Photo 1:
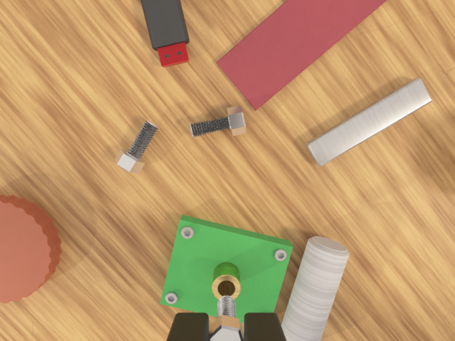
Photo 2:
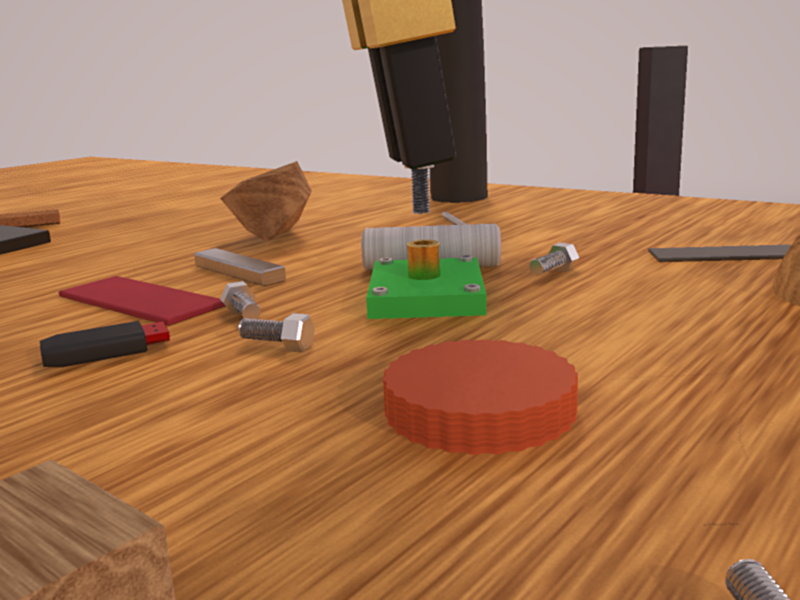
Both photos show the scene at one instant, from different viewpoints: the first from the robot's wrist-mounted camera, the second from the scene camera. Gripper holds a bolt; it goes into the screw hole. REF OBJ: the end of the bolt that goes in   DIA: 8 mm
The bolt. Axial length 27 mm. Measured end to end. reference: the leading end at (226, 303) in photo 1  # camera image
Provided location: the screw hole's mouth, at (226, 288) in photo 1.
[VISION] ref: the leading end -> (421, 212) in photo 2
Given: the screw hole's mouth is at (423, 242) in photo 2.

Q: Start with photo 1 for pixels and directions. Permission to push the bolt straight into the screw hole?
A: Yes. It's lined up and straight, so push it straight in.
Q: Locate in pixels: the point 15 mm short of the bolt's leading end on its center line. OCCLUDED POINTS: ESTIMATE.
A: (226, 323)
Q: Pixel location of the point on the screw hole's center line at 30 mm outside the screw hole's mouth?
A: (226, 326)
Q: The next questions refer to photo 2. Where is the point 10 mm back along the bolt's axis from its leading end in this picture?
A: (420, 189)
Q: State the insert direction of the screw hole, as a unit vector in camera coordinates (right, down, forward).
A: [0.04, 0.96, 0.29]
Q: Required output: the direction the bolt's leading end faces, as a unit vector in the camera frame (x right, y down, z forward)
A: [0.04, 0.96, 0.29]
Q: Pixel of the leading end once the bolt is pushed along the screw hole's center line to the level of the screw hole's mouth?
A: (422, 242)
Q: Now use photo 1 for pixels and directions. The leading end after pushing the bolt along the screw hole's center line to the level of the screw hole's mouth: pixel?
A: (226, 288)
